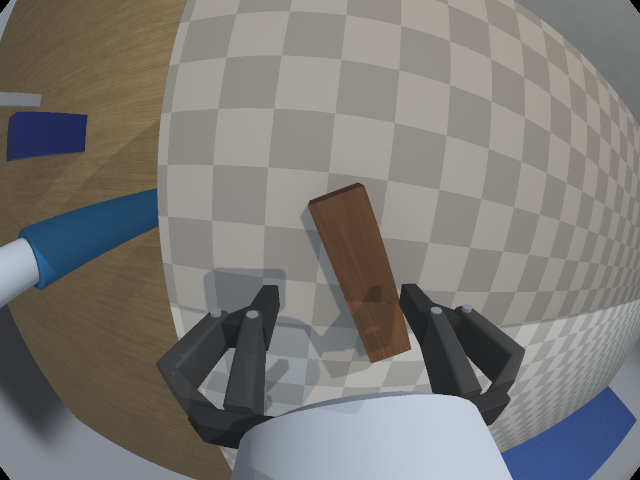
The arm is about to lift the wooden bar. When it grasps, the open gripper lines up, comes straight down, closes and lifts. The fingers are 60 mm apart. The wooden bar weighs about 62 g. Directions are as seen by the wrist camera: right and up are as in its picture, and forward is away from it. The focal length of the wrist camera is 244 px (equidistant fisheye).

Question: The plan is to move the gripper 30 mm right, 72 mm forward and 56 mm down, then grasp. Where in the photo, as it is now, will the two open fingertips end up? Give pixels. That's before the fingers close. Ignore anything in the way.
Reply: (332, 341) and (403, 337)

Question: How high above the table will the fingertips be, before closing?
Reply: 5 mm

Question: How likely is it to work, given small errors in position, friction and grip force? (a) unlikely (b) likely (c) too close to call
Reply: c

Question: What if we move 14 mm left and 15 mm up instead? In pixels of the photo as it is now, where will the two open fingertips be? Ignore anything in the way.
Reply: (250, 264) and (373, 264)

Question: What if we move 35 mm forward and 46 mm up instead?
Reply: (288, 209) and (383, 210)

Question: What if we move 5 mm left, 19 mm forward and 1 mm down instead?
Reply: (275, 289) and (380, 288)
